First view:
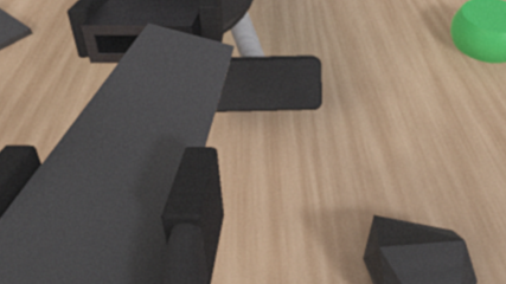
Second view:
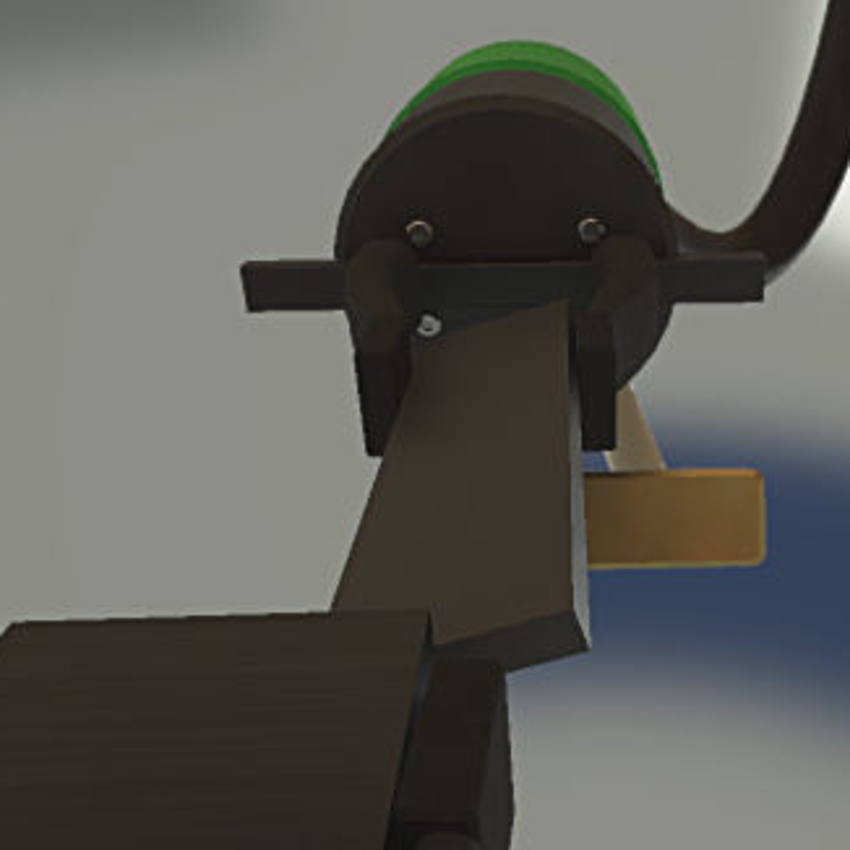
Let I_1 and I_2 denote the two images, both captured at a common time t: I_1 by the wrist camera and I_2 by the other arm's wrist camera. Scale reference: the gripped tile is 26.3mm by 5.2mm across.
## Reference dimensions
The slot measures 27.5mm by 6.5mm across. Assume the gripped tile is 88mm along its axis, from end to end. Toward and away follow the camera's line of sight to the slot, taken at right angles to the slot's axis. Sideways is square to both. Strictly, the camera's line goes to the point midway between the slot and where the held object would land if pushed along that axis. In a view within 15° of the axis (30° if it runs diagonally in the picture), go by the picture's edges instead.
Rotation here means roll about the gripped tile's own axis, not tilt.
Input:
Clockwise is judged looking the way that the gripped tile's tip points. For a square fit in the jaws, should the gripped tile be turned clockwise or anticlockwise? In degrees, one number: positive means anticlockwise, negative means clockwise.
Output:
17

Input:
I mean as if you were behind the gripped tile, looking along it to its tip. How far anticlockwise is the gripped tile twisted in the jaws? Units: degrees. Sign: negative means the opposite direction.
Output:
-17

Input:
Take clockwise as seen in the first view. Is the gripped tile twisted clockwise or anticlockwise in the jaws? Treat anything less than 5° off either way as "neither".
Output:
Clockwise
